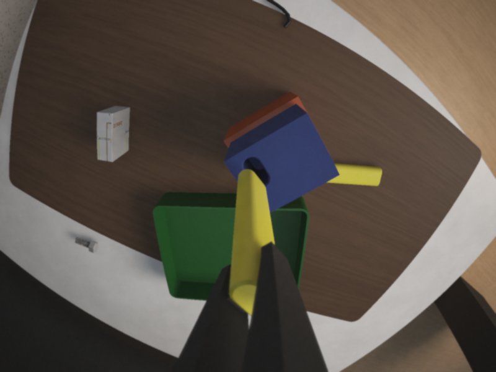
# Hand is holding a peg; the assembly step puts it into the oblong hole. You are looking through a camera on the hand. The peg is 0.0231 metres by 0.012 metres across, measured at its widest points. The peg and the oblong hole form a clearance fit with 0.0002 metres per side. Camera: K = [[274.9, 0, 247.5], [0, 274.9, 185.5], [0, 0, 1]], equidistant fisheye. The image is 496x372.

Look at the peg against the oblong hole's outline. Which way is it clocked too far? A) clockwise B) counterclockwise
B
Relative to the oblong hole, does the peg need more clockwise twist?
Yes.
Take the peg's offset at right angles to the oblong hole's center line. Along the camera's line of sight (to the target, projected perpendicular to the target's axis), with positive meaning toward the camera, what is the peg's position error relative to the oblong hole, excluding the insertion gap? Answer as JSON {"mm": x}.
{"mm": -4}
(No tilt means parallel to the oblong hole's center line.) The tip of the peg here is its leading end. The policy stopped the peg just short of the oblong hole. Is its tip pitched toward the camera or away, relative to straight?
Its tip is pitched away from the camera.
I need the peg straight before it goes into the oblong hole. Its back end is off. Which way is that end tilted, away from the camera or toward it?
Toward the camera.
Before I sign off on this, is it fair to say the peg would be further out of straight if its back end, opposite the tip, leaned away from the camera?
No
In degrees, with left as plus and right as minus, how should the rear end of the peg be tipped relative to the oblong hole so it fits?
+2°
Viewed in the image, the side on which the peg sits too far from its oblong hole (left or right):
Left
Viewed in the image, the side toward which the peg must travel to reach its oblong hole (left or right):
Right
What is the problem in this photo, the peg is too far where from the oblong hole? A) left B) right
A
